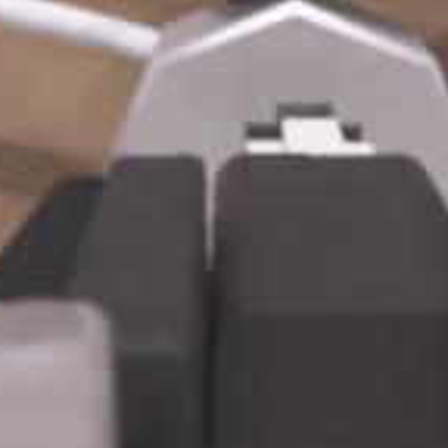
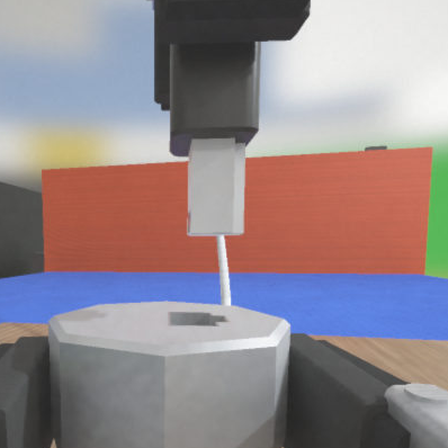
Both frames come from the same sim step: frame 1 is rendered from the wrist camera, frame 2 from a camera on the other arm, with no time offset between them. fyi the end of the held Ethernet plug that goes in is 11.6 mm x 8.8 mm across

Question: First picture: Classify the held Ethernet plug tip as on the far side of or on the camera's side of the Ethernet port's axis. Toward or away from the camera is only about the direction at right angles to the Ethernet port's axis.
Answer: camera's side
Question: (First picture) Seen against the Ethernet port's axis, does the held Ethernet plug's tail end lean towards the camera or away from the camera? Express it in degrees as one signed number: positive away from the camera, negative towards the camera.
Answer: 0.0
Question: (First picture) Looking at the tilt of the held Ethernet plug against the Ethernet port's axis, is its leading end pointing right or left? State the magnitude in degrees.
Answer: 0.0 degrees
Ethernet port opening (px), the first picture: (303,158)
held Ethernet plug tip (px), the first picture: (307,174)
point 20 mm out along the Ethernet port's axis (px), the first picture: (317,221)
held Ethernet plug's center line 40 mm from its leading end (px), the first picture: (354,375)
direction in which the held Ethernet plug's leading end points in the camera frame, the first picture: [0.00, -0.19, 0.98]
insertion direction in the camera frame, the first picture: [0.00, -0.19, 0.98]
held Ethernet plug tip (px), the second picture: (208,235)
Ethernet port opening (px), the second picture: (191,318)
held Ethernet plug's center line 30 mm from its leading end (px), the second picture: (211,53)
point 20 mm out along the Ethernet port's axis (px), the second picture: (192,203)
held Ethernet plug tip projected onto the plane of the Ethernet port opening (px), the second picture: (206,318)
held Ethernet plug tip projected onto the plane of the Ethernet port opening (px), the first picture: (298,134)
